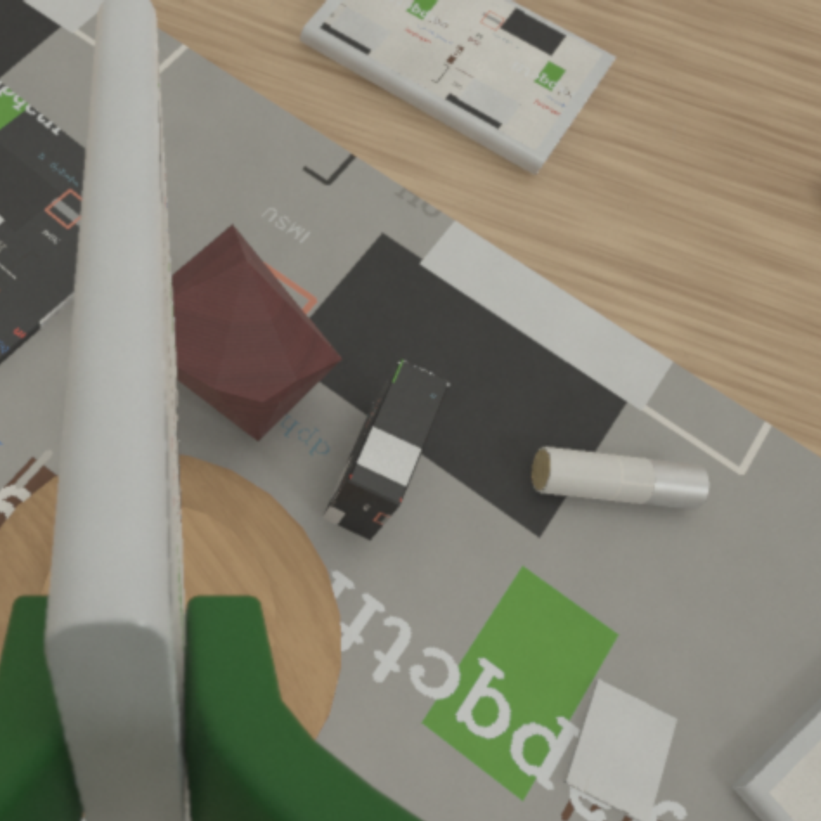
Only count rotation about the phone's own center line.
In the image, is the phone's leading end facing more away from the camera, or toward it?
Away

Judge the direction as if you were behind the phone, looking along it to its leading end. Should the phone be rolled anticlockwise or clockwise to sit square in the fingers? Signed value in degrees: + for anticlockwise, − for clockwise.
-4

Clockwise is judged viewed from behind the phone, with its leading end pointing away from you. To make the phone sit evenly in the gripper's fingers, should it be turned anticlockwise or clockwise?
Clockwise
